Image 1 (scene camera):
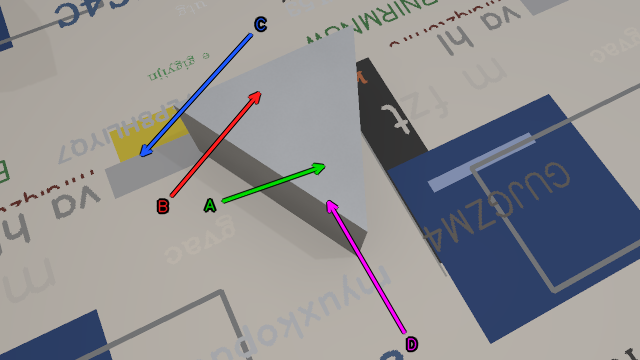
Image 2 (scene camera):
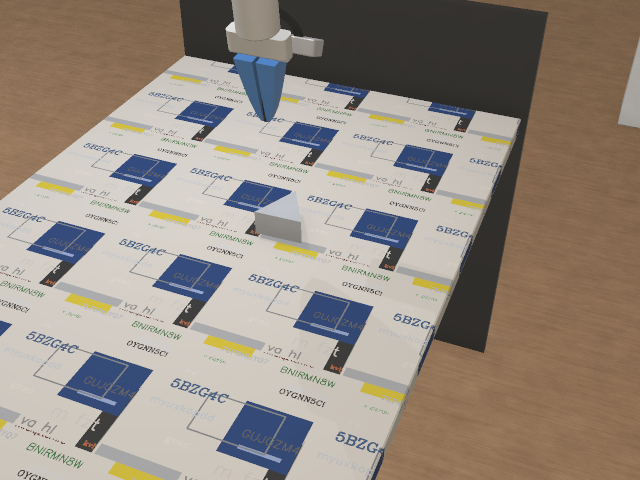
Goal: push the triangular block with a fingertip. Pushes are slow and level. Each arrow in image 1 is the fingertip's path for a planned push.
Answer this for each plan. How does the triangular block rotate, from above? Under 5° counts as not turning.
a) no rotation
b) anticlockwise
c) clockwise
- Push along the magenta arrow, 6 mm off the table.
a
